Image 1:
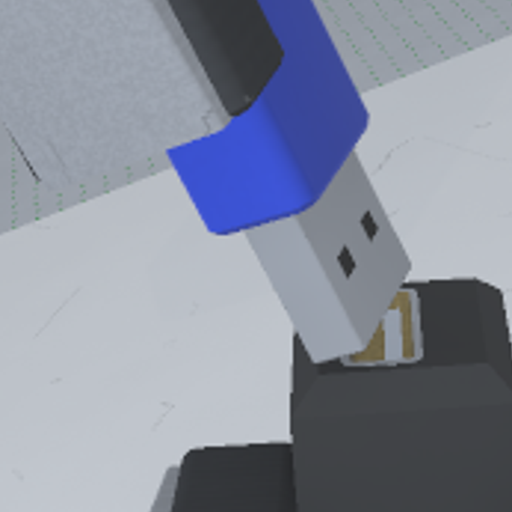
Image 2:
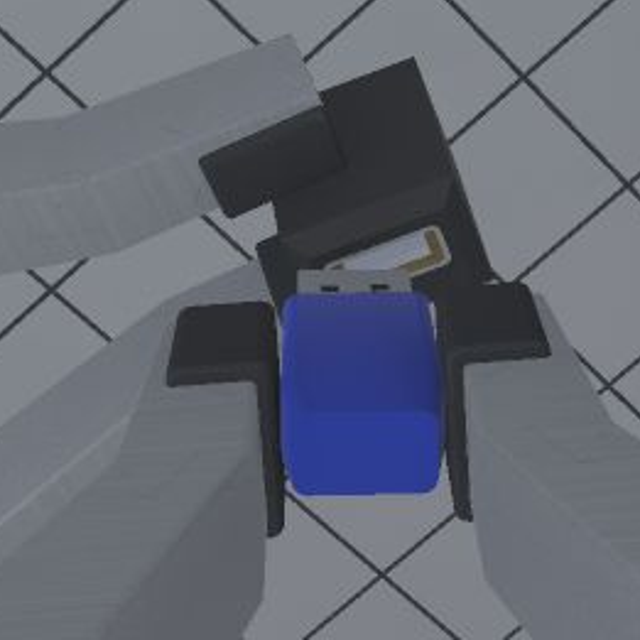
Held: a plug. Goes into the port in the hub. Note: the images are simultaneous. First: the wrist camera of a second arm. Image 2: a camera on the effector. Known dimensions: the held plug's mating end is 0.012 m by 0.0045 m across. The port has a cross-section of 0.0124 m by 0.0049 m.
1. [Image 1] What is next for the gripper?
Tilt the plug's tail end 22 deg right, pivoting on its tip. Roll it 21 deg counterclockwise, as seen from its tail end. Shift the plug 1.1 mm right and 4.2 mm away from the camera. Then push it straight in.
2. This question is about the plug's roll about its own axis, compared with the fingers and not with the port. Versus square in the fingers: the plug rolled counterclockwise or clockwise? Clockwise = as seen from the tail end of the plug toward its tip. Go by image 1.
Clockwise
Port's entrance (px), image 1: (380, 326)
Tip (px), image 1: (365, 314)
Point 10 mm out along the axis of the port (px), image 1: (372, 204)
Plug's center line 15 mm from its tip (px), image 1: (276, 142)
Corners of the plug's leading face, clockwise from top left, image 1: (364, 280), (414, 266), (366, 352), (313, 366)
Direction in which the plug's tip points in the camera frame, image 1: [0.41, 0.85, 0.33]
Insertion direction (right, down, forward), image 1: [0.05, 0.94, 0.33]
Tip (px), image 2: (353, 288)
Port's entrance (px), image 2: (387, 263)
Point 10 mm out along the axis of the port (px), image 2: (404, 325)
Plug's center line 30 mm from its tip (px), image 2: (362, 409)
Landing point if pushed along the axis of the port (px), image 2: (349, 270)
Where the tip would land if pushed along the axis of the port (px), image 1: (367, 350)
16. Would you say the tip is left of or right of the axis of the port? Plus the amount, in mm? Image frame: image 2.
Left, 4.3 mm
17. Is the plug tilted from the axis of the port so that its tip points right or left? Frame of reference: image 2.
Right
